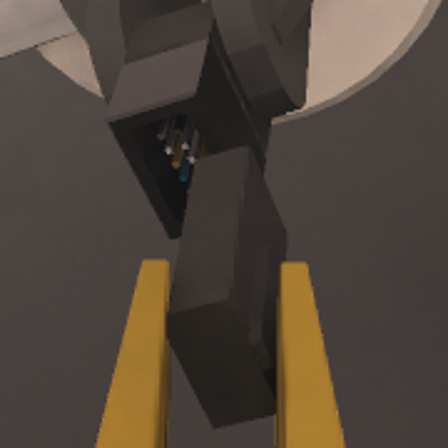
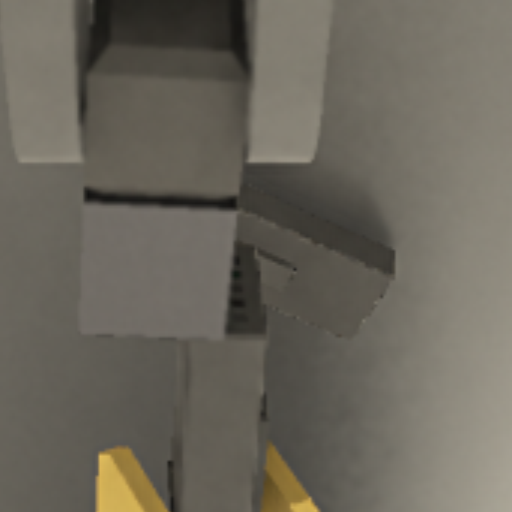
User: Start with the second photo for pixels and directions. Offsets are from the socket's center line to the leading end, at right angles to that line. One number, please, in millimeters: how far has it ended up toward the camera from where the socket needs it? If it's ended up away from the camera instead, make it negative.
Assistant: -3.8 mm
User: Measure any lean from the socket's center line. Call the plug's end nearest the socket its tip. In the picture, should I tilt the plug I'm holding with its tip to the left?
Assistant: No
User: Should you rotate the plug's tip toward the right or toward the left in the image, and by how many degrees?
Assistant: Toward the right, 1.6°
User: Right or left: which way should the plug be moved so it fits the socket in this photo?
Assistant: left
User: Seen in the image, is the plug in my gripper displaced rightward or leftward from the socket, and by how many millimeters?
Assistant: Rightward, 6.0 mm
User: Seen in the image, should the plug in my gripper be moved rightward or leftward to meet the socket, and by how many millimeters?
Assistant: Leftward, 6.0 mm
